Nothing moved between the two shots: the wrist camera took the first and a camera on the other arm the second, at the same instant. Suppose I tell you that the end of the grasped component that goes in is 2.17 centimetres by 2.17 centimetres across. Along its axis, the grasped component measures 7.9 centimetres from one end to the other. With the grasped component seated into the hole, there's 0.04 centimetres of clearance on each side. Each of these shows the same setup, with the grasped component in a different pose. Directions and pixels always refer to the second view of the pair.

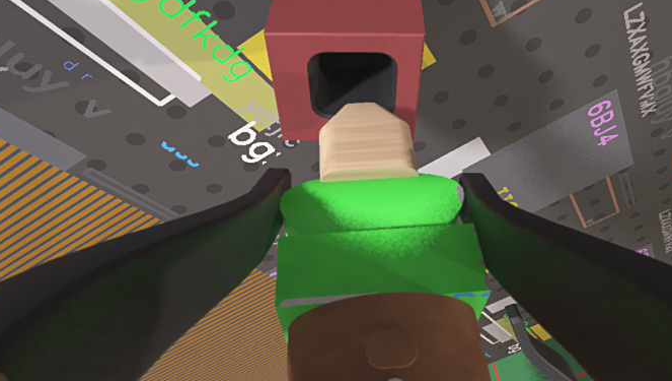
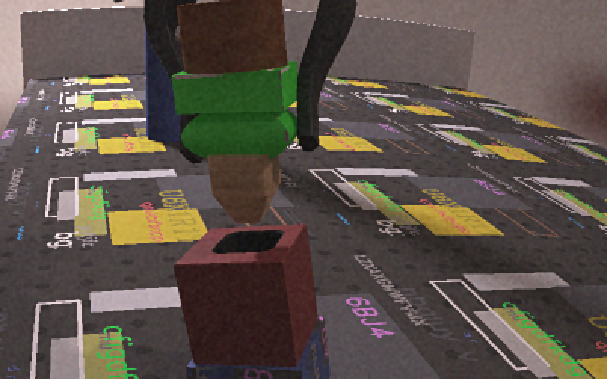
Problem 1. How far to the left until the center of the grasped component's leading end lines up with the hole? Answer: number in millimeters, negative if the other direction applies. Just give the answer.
1.7

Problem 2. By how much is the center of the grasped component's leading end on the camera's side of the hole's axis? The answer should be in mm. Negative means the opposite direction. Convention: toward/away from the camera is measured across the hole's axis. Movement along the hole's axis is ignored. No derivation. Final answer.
2.6

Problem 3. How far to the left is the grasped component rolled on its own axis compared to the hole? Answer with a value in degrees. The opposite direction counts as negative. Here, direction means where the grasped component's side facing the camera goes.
0

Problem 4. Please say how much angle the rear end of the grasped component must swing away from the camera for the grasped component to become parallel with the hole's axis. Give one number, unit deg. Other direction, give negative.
3

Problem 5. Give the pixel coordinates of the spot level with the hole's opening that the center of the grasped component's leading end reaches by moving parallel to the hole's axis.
[253, 242]

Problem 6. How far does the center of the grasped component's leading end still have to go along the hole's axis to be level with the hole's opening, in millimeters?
9.2 mm

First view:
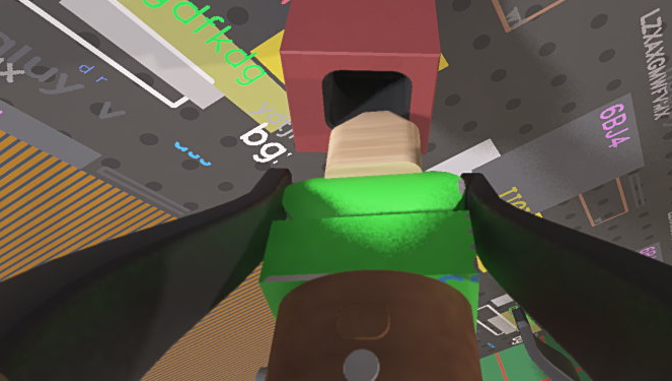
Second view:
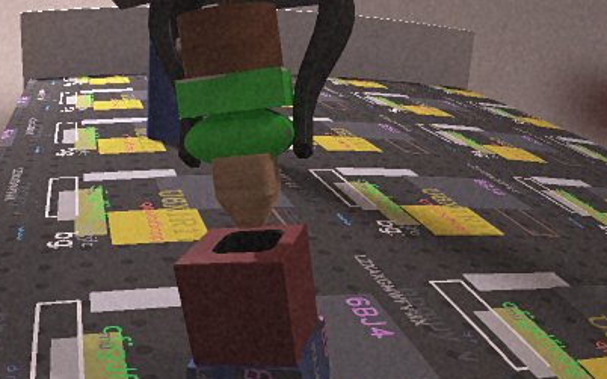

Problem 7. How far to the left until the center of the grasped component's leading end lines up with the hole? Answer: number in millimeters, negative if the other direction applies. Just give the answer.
2.4

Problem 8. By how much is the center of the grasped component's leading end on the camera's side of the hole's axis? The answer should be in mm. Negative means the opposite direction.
2.6

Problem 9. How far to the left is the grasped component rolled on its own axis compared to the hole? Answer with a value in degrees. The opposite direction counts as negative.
-7

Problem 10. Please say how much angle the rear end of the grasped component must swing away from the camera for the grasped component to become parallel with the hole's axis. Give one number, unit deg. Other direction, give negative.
-8

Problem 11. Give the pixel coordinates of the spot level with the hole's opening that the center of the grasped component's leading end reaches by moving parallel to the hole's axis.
[255, 242]

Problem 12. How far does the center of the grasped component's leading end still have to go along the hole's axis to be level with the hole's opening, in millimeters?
6.4 mm

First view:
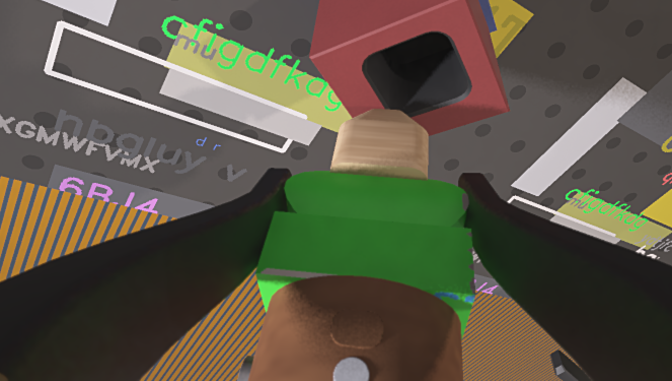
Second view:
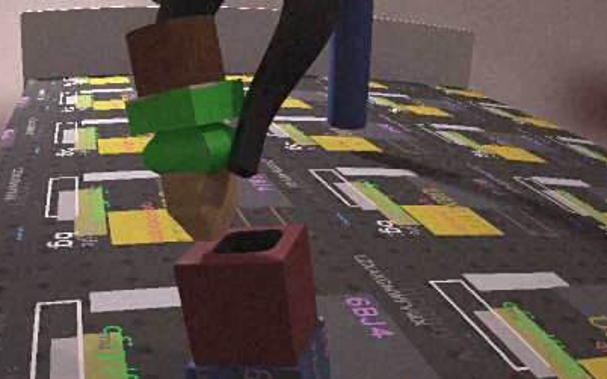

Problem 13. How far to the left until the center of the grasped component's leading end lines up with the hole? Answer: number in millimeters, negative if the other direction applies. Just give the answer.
-14.0

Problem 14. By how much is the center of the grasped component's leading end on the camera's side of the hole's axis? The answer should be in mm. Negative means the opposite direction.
2.2

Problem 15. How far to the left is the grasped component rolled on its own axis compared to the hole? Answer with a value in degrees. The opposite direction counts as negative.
27

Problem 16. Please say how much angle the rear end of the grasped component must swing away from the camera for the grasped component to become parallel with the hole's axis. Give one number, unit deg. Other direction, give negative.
-6

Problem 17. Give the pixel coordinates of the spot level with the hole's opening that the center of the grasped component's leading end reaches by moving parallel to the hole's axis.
[212, 249]

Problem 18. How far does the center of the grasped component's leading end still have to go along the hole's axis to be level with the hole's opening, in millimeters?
4.3 mm

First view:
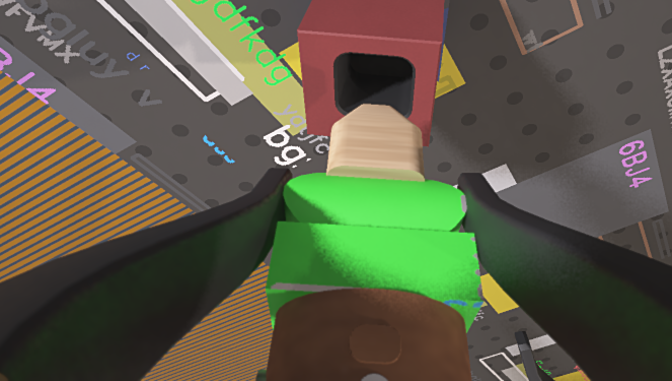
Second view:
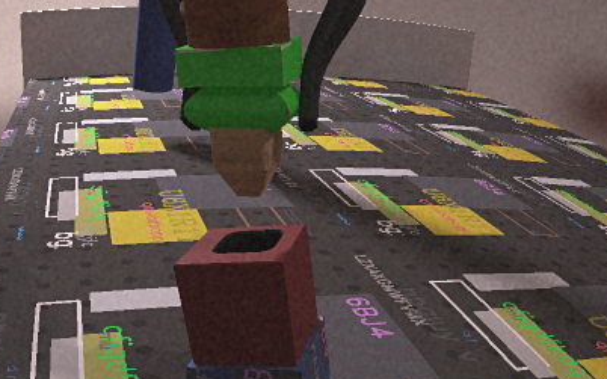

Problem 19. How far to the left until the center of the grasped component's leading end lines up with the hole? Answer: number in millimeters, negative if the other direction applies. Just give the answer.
3.8

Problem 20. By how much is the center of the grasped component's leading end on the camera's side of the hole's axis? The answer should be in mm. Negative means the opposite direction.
-2.6

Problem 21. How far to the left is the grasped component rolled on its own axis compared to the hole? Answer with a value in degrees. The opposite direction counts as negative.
4

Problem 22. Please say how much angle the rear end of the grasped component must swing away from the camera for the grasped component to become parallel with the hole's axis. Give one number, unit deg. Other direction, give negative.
6

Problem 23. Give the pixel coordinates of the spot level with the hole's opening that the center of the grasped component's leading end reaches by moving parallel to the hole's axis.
[258, 237]

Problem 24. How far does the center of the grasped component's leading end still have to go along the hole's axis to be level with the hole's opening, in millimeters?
17.9 mm
